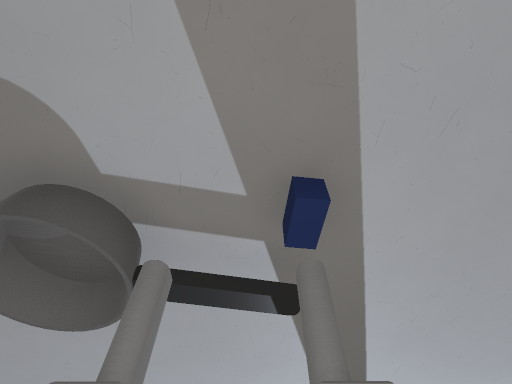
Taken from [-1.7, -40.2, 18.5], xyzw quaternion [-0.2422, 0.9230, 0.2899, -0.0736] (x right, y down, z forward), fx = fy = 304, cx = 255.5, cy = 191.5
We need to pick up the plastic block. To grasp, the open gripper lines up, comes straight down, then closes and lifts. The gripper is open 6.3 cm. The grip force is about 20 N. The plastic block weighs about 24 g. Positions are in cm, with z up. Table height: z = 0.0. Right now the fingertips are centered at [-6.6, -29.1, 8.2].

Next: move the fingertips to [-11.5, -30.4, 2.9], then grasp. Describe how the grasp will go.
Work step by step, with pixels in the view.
Open fingertips: [266, 221] and [360, 221]
Their height above the table: 2.9 cm
Way in: clear.
Between the pads: nothing. They close 0.3 cm short of it.
Answer: The fingers miss it, and close on air.
